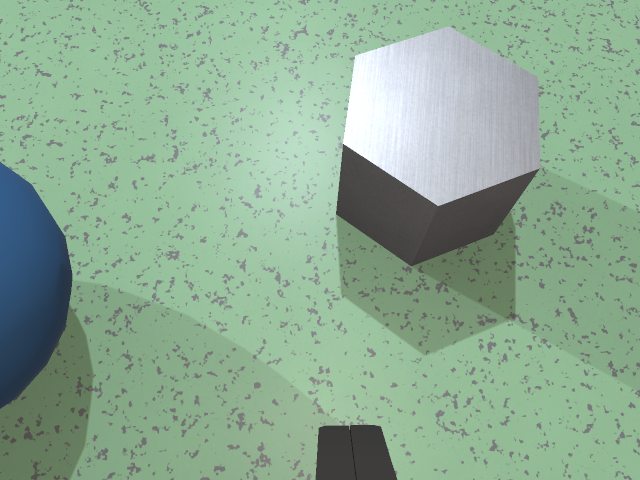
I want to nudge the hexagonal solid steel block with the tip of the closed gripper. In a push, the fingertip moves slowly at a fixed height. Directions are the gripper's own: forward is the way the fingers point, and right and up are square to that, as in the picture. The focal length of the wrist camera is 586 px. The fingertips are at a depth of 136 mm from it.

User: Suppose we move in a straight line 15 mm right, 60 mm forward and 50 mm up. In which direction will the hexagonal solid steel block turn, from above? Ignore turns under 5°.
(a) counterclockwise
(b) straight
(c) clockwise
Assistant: c

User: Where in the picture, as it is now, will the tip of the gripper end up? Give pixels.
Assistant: (392, 145)

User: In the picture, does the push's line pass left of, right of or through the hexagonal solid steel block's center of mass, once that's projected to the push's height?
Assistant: Left of it
